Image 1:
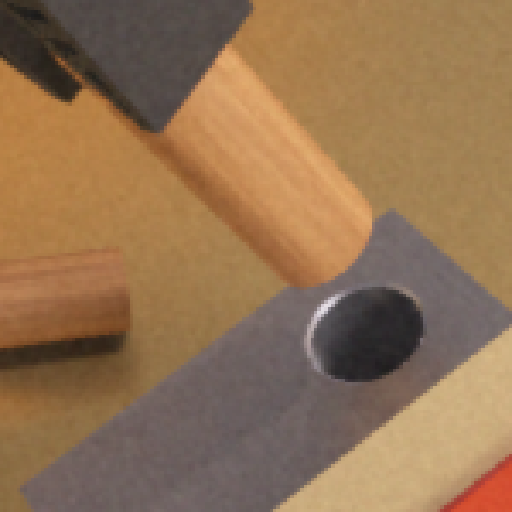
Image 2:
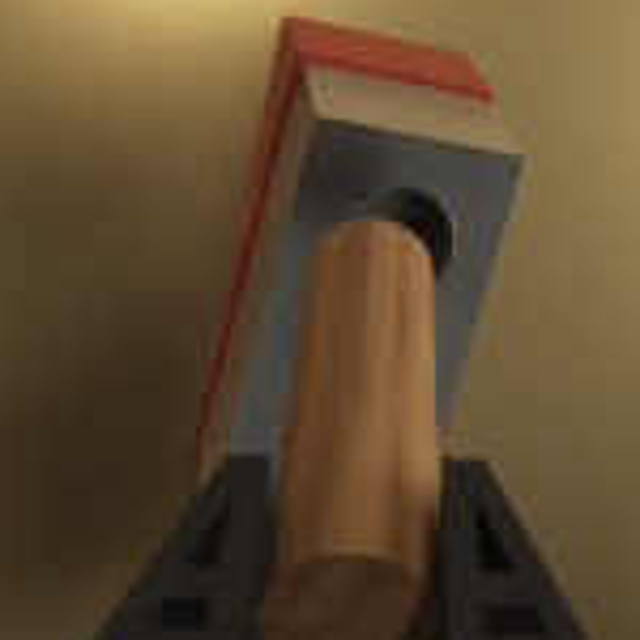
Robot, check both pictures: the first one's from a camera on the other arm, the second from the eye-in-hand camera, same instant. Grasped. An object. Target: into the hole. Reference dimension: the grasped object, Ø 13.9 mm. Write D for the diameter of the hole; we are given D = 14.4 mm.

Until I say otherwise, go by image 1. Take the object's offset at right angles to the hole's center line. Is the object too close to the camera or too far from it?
Too far
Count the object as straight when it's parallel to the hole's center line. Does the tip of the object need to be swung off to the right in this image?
No.
